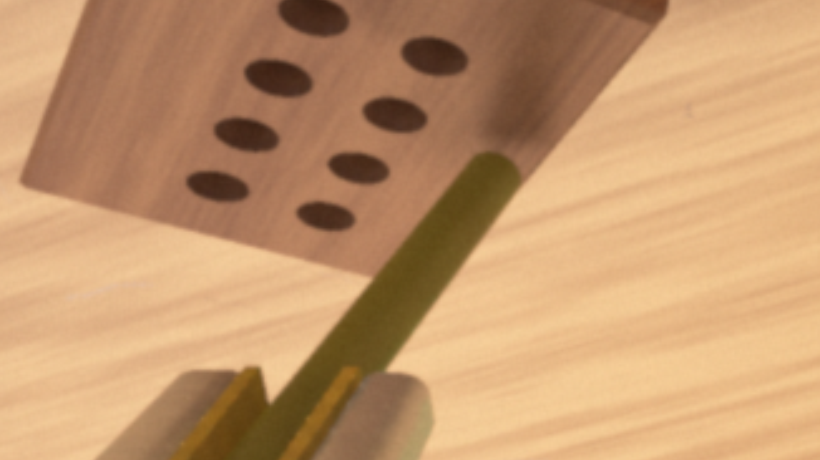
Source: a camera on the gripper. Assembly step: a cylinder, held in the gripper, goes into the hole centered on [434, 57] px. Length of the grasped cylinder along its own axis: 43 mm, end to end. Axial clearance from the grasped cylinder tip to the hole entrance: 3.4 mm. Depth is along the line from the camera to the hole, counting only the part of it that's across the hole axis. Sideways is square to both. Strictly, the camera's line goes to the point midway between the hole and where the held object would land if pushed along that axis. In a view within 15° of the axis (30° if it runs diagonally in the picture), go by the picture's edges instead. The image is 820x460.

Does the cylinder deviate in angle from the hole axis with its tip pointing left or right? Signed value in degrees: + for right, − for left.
17
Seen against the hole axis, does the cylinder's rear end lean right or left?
Left
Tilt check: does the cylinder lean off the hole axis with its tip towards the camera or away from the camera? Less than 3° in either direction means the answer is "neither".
Away
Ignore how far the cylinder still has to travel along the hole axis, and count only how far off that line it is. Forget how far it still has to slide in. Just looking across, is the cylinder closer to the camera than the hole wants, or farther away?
farther away
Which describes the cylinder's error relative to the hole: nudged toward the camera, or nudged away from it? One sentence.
It's nudged away from the camera.
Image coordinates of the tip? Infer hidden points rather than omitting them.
(494, 174)
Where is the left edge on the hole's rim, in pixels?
(400, 49)
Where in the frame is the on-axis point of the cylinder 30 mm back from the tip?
(328, 389)
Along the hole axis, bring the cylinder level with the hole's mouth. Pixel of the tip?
(501, 147)
